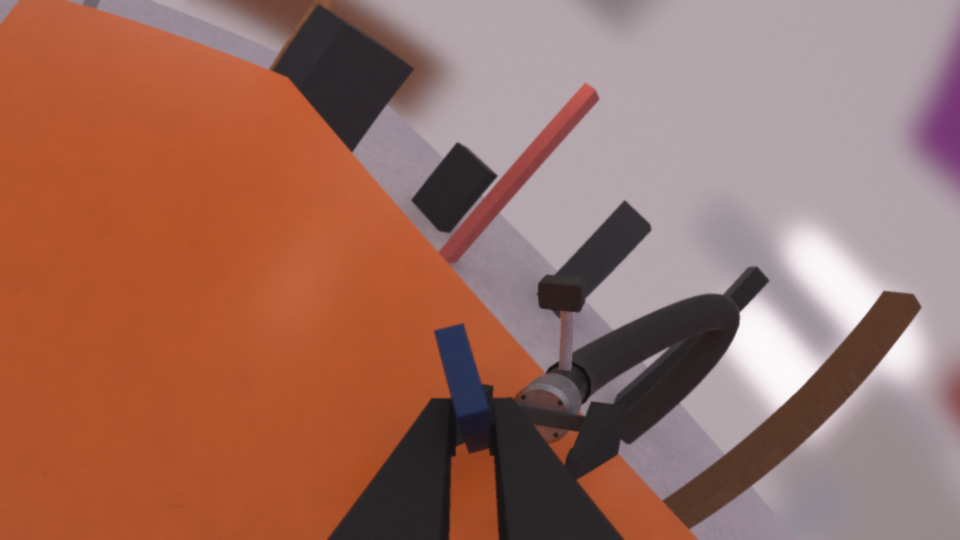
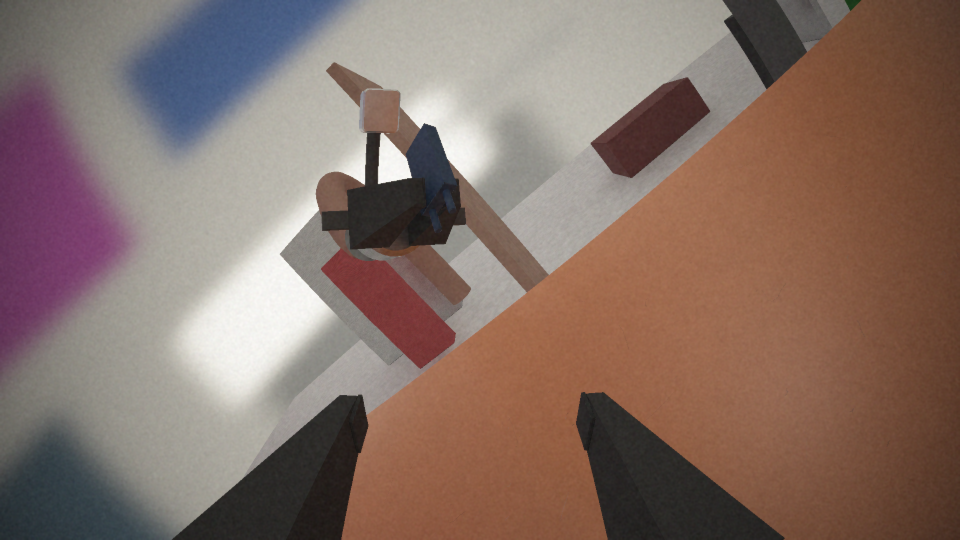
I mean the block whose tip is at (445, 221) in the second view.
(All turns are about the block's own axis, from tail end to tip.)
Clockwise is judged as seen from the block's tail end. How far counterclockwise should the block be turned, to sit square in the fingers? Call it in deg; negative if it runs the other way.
-15
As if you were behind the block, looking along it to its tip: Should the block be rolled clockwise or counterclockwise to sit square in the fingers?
Clockwise
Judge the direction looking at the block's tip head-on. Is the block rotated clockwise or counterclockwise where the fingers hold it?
Clockwise
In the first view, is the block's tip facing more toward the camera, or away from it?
Away
